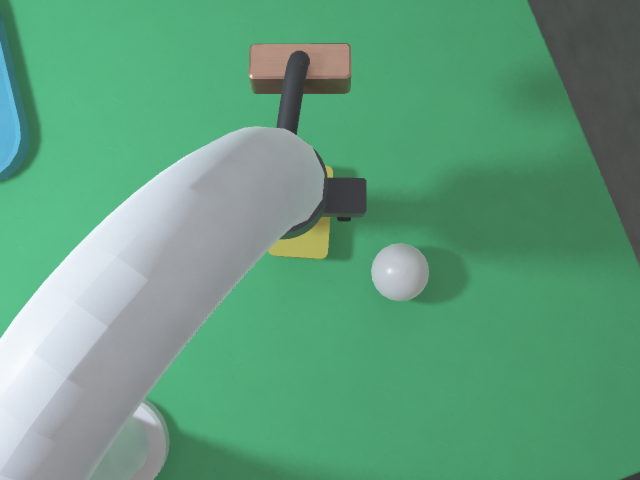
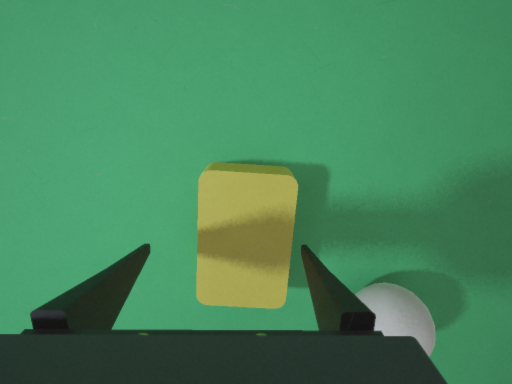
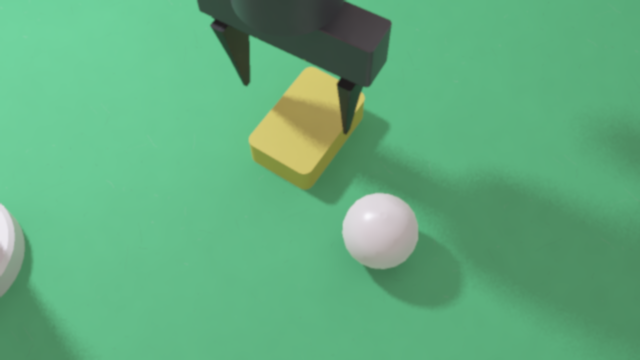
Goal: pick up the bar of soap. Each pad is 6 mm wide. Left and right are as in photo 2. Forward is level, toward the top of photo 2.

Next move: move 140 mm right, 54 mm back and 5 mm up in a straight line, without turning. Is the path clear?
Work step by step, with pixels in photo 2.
Path of the gripper's tip: (225, 248) to (468, 335)
Height above the table: 31 mm to 35 mm
After 126 mm, a finger hits the ball at (359, 325).
Answer: No
